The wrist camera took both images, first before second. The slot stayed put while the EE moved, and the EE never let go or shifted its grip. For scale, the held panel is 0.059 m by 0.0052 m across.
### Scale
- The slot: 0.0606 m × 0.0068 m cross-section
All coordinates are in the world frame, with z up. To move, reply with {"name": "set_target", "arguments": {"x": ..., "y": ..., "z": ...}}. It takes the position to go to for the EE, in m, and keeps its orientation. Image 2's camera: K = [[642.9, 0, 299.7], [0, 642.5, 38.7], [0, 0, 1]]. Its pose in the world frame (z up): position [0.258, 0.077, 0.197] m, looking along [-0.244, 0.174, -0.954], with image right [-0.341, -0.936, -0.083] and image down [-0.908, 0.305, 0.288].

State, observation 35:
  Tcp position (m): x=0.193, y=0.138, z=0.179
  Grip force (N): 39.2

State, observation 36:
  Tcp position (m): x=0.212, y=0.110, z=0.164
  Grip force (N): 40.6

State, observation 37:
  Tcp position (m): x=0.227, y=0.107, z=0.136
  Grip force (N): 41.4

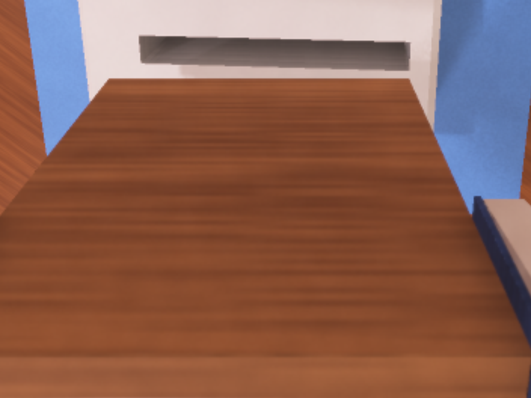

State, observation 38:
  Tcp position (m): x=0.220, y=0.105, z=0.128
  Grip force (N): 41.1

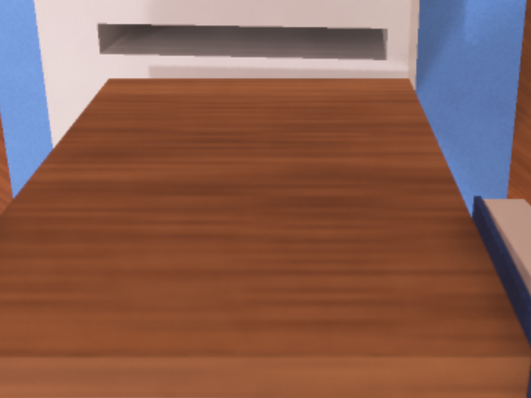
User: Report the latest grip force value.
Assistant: 41.1 N
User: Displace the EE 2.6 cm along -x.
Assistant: {"name": "set_target", "arguments": {"x": 0.194, "y": 0.105, "z": 0.128}}
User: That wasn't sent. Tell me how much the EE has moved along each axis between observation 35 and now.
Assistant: x=0.027, y=-0.033, z=-0.051
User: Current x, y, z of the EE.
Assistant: x=0.220, y=0.105, z=0.128
